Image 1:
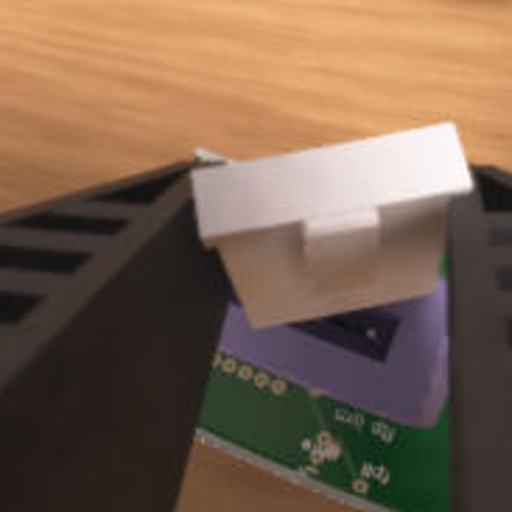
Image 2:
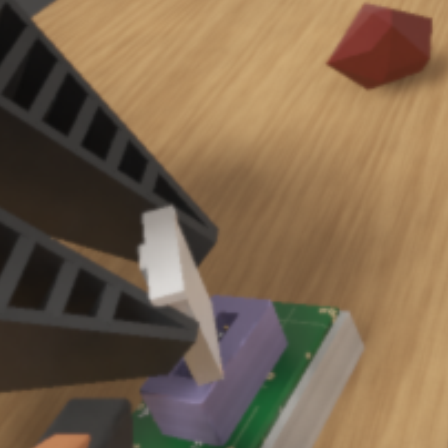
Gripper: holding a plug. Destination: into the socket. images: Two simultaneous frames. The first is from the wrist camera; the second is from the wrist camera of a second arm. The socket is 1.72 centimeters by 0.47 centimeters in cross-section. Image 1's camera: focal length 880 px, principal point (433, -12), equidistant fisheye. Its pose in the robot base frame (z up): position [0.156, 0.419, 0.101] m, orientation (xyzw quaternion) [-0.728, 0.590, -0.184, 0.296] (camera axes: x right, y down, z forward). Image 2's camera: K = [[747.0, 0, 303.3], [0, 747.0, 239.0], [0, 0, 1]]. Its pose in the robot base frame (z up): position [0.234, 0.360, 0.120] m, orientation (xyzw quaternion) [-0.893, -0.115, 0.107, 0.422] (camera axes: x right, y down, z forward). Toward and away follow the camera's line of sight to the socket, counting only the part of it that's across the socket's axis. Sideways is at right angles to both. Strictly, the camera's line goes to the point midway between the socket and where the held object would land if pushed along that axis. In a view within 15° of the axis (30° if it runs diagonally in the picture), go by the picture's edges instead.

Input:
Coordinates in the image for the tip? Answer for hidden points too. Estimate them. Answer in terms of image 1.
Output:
(338, 290)
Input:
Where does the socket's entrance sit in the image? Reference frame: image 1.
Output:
(311, 310)
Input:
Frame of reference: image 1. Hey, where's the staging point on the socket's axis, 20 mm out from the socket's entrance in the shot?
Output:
(237, 269)
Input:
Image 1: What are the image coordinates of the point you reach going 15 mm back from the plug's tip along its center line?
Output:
(334, 234)
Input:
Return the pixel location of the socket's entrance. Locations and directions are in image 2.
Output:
(207, 343)
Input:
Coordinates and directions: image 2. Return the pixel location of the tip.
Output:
(205, 343)
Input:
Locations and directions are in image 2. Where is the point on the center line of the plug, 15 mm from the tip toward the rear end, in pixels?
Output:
(181, 292)
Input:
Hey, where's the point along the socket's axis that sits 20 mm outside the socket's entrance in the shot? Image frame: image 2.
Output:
(167, 257)
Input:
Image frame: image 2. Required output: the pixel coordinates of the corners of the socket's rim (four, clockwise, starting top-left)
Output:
(220, 311), (239, 313), (192, 378), (172, 375)
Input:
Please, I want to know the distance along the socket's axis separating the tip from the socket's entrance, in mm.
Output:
3
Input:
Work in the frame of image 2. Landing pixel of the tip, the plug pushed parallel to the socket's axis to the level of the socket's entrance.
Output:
(210, 355)
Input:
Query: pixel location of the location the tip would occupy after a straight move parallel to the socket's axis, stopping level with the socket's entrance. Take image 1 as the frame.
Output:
(345, 295)
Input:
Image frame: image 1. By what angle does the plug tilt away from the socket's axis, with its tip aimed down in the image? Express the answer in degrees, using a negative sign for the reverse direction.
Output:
7
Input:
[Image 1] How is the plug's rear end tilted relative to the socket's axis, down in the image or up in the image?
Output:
up
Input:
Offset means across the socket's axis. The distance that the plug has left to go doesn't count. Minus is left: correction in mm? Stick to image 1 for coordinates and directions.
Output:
-3 mm
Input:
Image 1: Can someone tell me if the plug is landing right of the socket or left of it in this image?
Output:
It's landing right of it.
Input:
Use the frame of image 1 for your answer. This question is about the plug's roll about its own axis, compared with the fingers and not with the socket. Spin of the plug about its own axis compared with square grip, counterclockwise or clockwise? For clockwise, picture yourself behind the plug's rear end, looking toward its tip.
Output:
counterclockwise
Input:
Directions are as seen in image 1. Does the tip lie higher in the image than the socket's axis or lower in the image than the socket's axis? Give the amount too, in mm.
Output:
1 mm higher
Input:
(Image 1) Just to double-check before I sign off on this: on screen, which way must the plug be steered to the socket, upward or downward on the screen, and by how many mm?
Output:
Downward, 1 mm
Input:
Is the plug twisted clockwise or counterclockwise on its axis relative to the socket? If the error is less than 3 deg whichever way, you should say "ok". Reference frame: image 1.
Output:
counterclockwise
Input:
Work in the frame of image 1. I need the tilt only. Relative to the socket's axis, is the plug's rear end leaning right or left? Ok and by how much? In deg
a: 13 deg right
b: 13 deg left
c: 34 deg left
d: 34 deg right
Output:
a
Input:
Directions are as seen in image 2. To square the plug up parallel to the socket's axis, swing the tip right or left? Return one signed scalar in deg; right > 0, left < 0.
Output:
0
